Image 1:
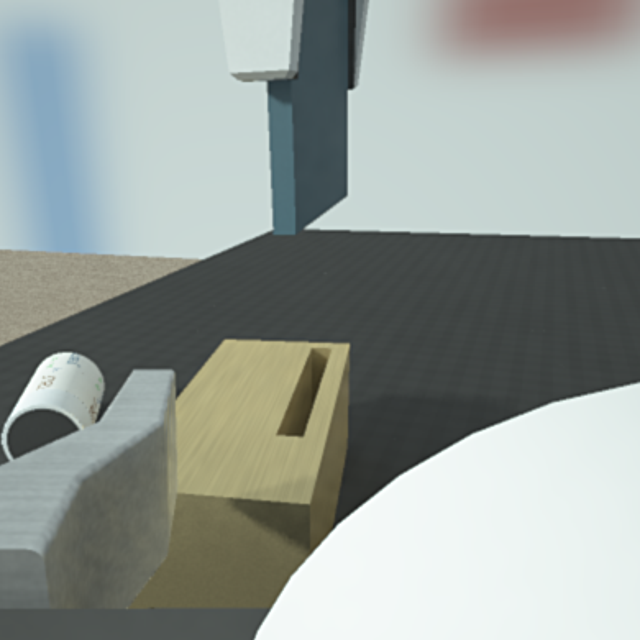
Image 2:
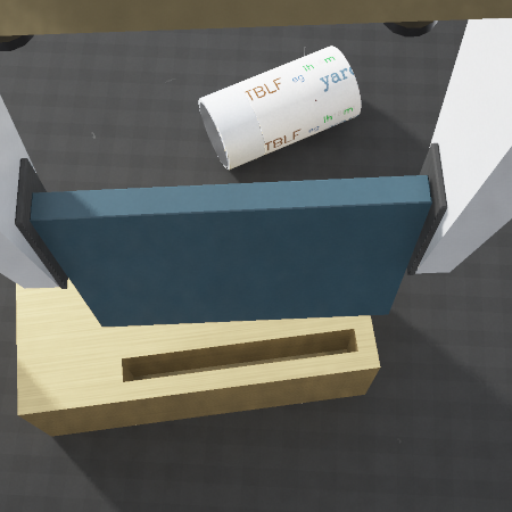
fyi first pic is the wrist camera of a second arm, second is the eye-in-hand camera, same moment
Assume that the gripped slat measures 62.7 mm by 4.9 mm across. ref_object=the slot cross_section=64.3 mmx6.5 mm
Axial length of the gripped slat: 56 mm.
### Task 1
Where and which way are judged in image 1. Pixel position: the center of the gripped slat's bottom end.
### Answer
[316, 213]

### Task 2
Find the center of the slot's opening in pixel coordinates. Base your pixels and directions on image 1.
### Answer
[308, 385]

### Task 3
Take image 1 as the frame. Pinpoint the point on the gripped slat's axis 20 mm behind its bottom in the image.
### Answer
[314, 126]

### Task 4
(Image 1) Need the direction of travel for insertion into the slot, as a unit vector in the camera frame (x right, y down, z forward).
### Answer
[0.04, 0.92, 0.38]

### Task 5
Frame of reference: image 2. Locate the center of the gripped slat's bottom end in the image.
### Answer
[244, 310]

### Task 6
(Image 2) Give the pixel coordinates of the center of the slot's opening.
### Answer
[240, 355]

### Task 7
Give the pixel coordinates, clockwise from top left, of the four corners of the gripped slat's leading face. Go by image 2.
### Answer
[103, 306], [386, 293], [388, 314], [102, 327]

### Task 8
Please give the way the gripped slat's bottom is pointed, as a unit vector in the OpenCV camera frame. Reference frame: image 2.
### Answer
[0.02, 0.41, 0.91]

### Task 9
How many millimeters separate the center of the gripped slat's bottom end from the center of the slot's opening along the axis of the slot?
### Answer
45 mm

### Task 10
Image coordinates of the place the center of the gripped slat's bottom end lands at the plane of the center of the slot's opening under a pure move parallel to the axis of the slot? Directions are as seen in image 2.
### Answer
[248, 360]

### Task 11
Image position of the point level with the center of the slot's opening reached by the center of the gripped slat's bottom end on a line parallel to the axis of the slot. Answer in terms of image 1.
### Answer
[315, 382]

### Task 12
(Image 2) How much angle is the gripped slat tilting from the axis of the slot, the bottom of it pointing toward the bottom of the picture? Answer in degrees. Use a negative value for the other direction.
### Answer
+1

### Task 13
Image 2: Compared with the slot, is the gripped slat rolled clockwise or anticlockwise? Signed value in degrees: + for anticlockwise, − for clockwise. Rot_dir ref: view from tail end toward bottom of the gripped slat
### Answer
-5

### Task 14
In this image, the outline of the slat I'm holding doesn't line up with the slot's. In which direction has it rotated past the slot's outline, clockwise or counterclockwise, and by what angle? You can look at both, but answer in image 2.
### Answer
Clockwise, 5°.

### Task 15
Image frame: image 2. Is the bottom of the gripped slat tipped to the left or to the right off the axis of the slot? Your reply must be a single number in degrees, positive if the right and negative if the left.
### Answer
+1

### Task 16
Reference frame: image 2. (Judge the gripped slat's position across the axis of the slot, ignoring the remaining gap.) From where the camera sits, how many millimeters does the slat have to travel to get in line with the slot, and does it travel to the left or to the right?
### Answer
2 mm, to the left

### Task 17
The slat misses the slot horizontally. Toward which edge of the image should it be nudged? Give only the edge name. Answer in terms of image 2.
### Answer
left

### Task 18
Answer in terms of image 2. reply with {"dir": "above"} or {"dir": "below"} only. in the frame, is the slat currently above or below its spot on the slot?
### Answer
{"dir": "below"}

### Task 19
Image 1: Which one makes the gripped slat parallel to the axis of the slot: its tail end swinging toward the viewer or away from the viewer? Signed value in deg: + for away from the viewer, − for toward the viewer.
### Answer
+1
